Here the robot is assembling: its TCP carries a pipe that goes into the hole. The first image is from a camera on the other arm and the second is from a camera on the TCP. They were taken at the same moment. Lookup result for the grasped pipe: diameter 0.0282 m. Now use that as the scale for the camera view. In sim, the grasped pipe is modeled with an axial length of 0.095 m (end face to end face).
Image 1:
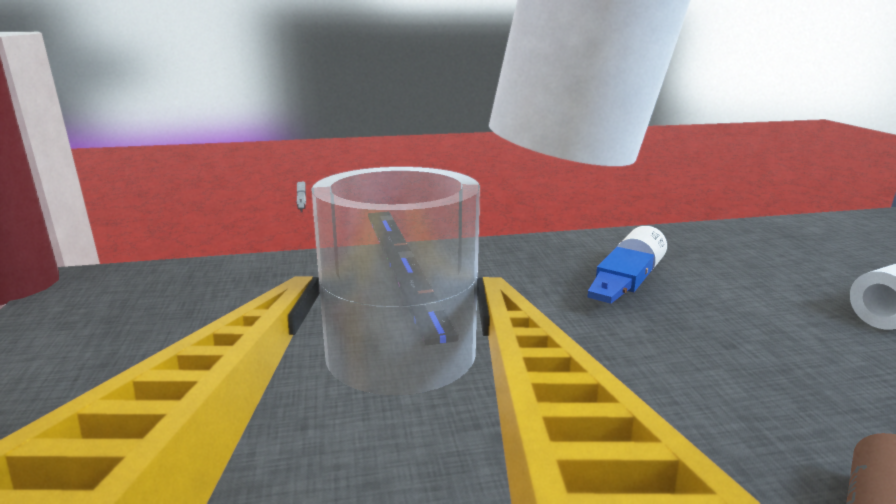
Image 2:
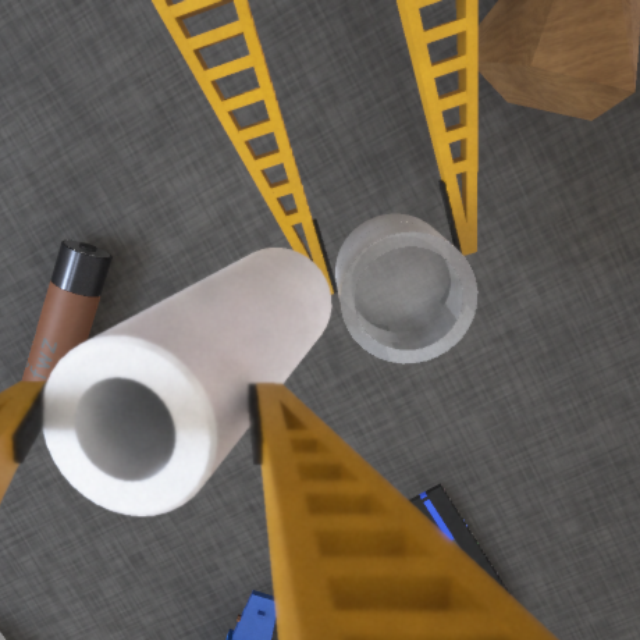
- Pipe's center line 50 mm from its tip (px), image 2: (218, 351)
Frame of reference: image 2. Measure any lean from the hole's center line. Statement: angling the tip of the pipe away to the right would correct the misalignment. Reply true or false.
false
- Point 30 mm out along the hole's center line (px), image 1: (392, 38)
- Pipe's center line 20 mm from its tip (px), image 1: (592, 29)
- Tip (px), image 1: (561, 140)
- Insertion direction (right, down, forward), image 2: [0.10, -0.27, 0.96]
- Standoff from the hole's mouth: 12 mm
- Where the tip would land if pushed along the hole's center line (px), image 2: (278, 292)
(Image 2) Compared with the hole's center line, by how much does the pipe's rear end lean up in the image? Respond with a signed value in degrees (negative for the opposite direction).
+1
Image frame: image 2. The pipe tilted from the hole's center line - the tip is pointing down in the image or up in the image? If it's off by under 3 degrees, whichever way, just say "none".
none
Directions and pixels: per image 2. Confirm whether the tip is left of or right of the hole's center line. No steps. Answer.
Left
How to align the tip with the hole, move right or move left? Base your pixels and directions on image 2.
Right
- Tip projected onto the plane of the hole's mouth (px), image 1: (556, 201)
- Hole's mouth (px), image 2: (408, 299)
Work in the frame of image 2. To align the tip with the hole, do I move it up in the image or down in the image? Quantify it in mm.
Down, 1 mm
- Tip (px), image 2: (277, 302)
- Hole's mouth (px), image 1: (396, 185)
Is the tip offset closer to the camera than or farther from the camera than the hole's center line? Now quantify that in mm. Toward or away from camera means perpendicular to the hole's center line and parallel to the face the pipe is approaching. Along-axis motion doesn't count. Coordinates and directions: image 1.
Closer, 10 mm
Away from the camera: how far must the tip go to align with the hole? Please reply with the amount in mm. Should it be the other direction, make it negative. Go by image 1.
+10
